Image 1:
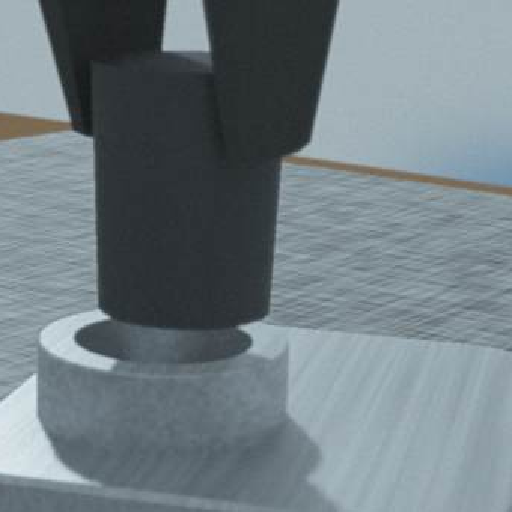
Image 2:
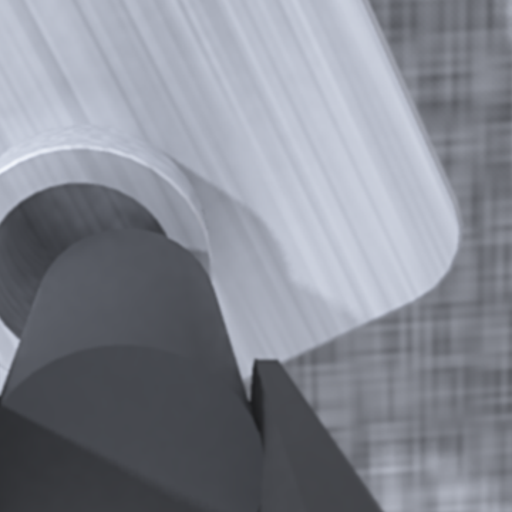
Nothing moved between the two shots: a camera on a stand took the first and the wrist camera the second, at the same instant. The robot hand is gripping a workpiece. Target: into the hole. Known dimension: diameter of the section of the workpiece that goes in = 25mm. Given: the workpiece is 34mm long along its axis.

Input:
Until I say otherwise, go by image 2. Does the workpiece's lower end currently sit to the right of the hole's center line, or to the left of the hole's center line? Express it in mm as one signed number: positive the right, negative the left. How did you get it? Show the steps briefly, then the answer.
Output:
Leading end at (126,314), hole at (80,273)
Gap along the axis ≈ 6.3 mm
Pushed straight in, it lands at (127,294)
Its miss has a component of 48.5 px to the right
Scale that way ≈ 7.46 px/mm
Offset = 48.5 / 7.46 = 6.5 mm
Final answer: +6.5
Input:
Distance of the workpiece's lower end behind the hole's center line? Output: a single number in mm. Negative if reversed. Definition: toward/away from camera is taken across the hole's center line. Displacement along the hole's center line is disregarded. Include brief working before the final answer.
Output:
Image 2: leading end at (126,314), hole at (80,273)
Image 1: leading end at (183,307), hole at (163,338)
Let g be the gap along the axis, d the offset away from image 2's camera, and s the offset to the right in image 2
s ≈ 6.5 mm
In image 2 it looks 4.3 mm out along the axis: 0.39 g + 0.92 d - 0.06 s = 4.3
In image 1 it looks 4.3 mm out along the axis: 0.96 g - 0.19 d - 0.2 s = 4.3
Solving: g = 6.3 mm, d = 2.4 mm
Final answer: +2.4
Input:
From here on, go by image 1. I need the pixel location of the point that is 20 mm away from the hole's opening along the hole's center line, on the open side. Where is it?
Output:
(166,199)
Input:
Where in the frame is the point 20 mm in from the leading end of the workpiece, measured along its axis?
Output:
(187,163)
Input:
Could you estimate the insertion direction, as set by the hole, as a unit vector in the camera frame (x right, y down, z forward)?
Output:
[-0.02, 0.99, 0.17]
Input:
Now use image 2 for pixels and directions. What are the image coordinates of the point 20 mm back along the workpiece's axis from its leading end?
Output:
(124,396)
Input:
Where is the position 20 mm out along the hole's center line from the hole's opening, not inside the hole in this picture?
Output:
(69,344)
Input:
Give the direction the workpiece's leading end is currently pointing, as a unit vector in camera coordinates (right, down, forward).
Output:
[-0.02, -0.23, 0.97]
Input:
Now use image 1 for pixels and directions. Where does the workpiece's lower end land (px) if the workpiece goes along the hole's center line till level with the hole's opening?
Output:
(182,351)
